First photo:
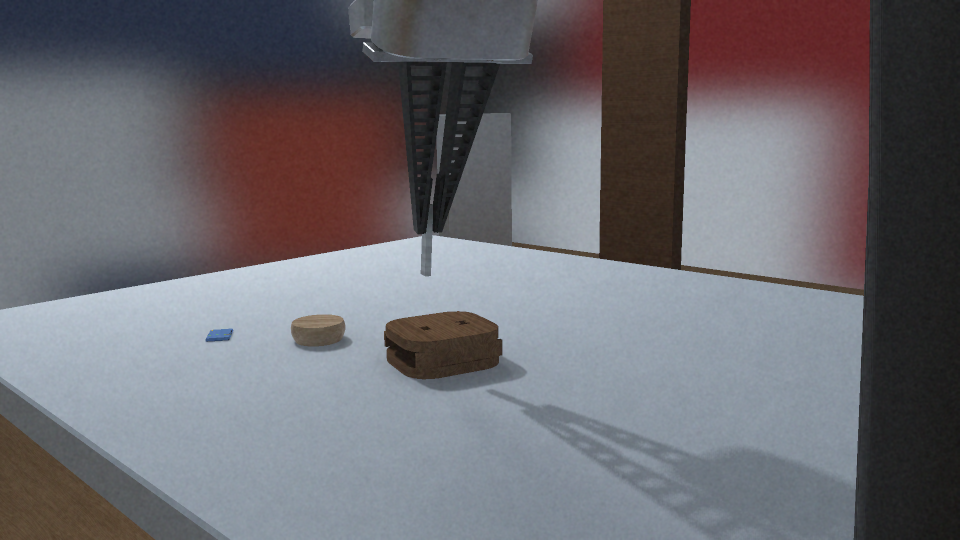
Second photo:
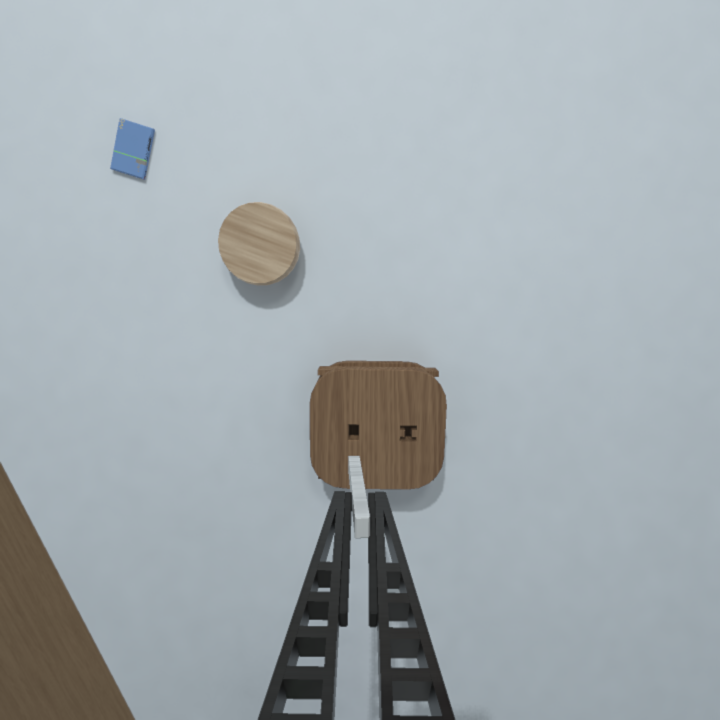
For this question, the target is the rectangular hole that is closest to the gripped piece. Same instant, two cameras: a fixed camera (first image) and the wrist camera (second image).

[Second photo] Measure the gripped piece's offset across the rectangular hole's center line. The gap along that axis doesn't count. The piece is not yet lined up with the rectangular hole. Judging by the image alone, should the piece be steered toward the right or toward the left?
Toward the left
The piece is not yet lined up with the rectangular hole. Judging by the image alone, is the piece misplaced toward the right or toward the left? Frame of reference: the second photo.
Toward the right
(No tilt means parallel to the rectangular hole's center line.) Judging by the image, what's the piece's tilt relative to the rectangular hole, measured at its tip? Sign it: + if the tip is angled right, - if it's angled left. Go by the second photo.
-4°
